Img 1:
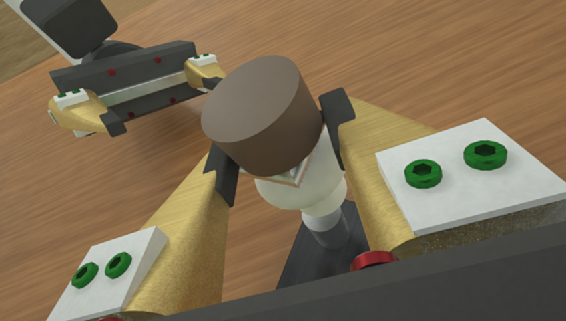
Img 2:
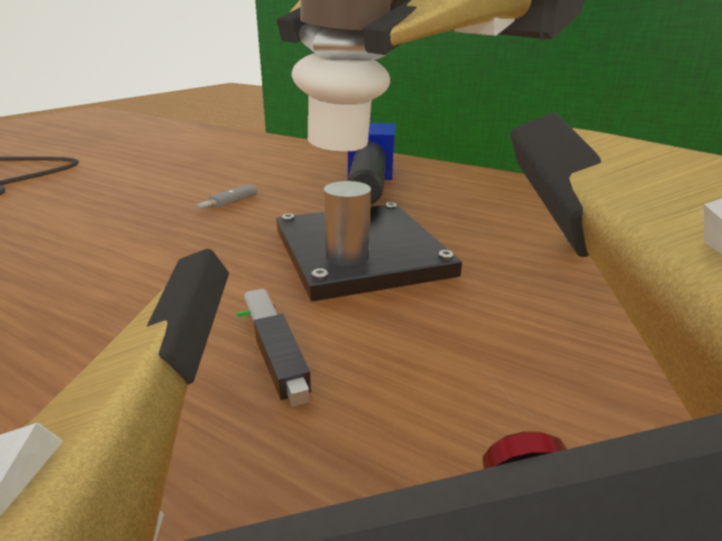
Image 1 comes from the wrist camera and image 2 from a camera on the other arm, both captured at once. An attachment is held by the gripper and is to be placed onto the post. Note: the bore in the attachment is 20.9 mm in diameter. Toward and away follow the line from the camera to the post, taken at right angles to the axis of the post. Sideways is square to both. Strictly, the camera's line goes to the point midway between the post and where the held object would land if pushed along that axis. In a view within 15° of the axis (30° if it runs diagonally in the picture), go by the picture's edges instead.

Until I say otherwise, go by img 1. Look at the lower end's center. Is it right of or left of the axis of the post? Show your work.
Lower end at x=319, y=190, post at x=320, y=212
Gap along the axis ≈ 19.2 mm
Pushed straight on, it lands at x=328, y=207
Its miss has a component of 8.5 px right
Scale that way ≈ 2.06 px/mm
Offset = 8.5 / 2.06 = 4.1 mm
Final answer: right
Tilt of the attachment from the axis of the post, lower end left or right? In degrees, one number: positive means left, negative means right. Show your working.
Lower end at x=319, y=190
50 mm back along its center line: x=265, y=119
If it were straight, that would be at x=283, y=116
The difference has a component of 17.5 px left
At about 3.41 px/mm, that's 17.5 / 3.41 = 5.1 mm
Its upper end leans asin(5.1 / 50) = 6° that way, so its lower end points right
Final answer: -6
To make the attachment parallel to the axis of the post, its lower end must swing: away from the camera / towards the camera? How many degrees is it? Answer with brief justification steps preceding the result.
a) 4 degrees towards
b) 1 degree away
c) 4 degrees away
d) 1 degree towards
If it were straight, the attachment would be seen about 28° from end-on
It's seen about 32° from end-on
Its upper end leans 32 - 28 = 4° away from the camera, so its lower end points towards the camera
Final answer: c
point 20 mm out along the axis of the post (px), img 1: x=311, y=194
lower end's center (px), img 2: x=337, y=141
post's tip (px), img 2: x=347, y=188
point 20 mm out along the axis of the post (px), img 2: x=347, y=139
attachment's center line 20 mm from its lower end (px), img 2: x=340, y=89
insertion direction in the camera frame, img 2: [-0.01, 0.88, 0.47]
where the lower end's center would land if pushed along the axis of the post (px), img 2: x=338, y=187
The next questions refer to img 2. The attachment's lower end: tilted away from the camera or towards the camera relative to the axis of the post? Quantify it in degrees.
6 degrees away
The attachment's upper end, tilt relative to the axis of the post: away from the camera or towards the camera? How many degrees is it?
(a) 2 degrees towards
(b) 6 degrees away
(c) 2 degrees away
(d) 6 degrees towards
d
